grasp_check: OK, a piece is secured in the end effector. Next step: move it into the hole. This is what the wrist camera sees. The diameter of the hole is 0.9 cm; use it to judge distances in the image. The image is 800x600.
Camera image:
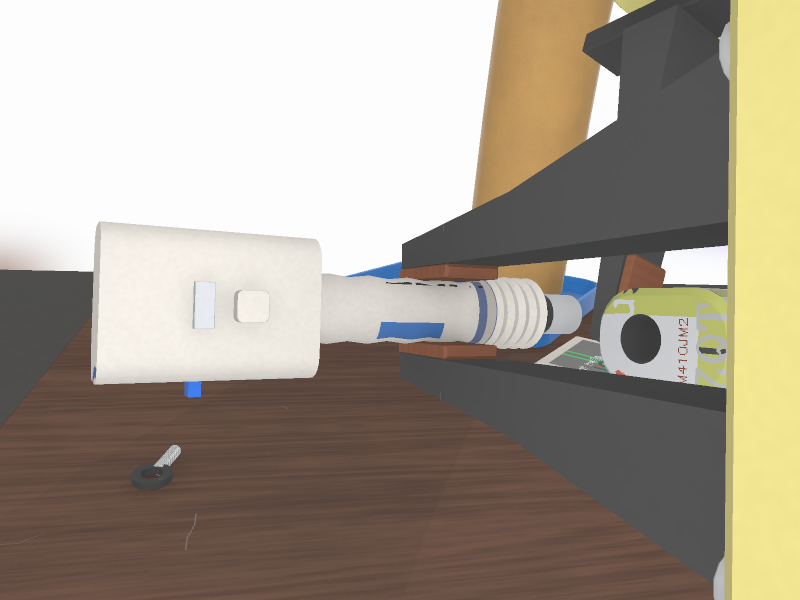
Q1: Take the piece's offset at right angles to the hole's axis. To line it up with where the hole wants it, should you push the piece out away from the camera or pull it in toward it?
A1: Pull in
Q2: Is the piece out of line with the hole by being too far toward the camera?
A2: No
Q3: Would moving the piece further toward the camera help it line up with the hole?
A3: Yes
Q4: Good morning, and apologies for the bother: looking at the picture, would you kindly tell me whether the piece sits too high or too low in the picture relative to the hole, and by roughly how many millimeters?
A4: Too high, by 4.6 mm
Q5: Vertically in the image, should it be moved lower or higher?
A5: Lower
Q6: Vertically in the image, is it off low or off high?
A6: High
